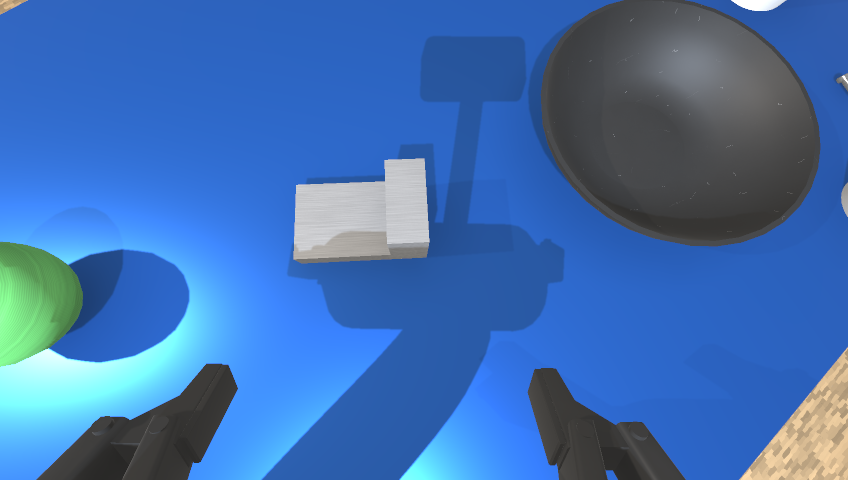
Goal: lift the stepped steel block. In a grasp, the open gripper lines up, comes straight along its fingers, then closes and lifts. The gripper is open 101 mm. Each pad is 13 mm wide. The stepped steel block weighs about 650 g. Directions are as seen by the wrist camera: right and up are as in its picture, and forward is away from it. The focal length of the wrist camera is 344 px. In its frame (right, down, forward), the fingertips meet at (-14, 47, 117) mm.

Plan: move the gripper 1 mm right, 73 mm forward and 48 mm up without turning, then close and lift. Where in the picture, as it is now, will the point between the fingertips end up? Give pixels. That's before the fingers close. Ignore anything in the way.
(401, 238)

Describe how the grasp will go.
It's held firmly, and lifts cleanly.

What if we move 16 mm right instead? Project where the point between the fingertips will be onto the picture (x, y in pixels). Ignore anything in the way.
(430, 378)

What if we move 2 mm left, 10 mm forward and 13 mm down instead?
(380, 401)

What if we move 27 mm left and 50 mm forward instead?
(340, 336)

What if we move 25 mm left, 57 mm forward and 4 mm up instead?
(347, 325)

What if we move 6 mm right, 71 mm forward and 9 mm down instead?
(409, 343)

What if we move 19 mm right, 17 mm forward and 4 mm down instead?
(438, 371)
